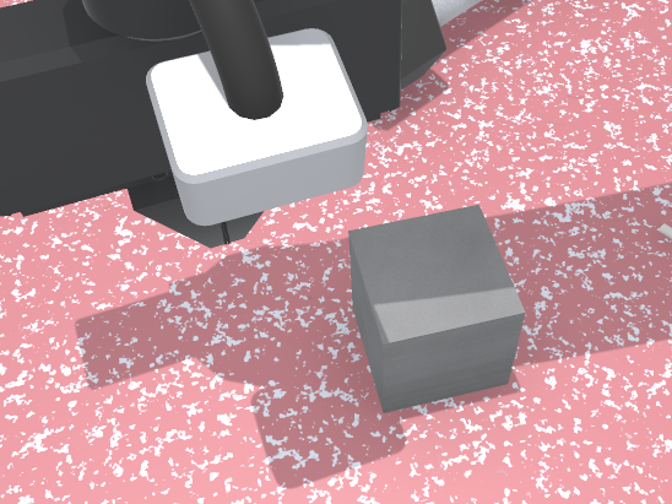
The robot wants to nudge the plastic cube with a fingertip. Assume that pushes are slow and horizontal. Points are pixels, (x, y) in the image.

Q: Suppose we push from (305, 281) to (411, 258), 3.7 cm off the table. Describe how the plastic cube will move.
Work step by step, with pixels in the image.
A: In the image, it goes mostly right.
The center of mass is at (430, 309). Projected to the push's height, it's at (432, 292).
The push's line passes above the center of mass.
Pushing right, above the center of mass, turns it clockwise.
Answer: It slides, and turns clockwise by about 35° (seen from above).
